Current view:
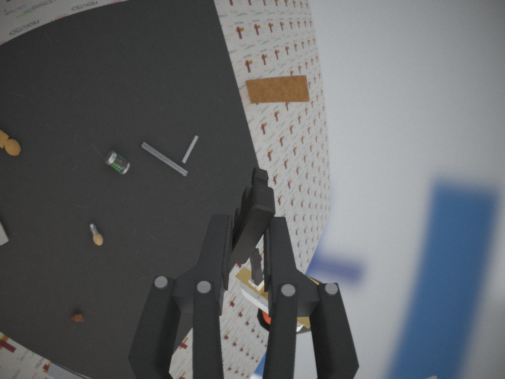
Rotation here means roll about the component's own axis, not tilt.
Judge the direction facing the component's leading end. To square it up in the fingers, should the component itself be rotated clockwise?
yes
